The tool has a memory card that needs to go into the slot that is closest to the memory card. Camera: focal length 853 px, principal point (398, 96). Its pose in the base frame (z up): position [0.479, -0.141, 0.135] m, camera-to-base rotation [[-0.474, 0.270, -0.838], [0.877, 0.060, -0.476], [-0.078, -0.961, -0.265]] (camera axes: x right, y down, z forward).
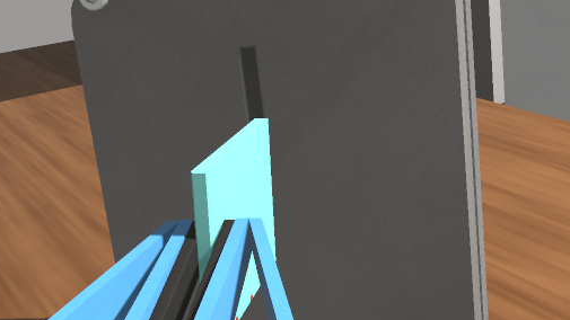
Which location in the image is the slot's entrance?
(255, 112)
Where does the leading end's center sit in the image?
(265, 190)
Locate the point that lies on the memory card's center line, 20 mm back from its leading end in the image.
(231, 231)
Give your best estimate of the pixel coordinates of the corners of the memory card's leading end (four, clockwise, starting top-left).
(255, 118), (268, 117), (276, 259), (263, 259)
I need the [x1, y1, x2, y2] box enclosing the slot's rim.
[239, 47, 269, 174]
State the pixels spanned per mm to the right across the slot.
5.3
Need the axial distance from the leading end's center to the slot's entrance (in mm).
21.9
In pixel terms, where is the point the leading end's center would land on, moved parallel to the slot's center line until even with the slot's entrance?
(294, 146)
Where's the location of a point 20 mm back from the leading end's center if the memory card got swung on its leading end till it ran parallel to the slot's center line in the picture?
(230, 243)
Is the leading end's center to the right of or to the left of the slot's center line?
Right
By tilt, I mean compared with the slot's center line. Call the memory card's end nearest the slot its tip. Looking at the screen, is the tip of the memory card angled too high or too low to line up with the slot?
Too low
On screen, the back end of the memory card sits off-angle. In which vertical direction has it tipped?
Up
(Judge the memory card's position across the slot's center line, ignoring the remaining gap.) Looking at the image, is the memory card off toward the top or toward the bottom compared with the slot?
It's off toward the bottom of the image.
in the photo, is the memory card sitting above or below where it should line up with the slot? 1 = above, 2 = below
2
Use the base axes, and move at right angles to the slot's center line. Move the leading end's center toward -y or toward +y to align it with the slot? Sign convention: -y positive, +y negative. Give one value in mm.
6.2
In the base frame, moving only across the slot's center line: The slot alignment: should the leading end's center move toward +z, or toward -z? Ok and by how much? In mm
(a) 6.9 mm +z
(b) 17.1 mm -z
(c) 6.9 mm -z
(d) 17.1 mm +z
a
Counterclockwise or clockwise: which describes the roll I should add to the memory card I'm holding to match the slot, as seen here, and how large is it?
Counterclockwise, 2°.
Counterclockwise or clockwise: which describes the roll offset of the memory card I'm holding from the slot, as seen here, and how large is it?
Clockwise, 2°.
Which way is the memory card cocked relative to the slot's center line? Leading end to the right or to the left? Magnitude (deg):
1 deg left
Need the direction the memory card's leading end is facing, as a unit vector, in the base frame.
[-0.91, -0.40, -0.09]
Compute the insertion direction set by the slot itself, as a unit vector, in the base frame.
[-0.92, -0.39, 0.00]
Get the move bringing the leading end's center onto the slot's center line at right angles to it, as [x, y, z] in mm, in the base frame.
[2.6, -6.2, 6.9]
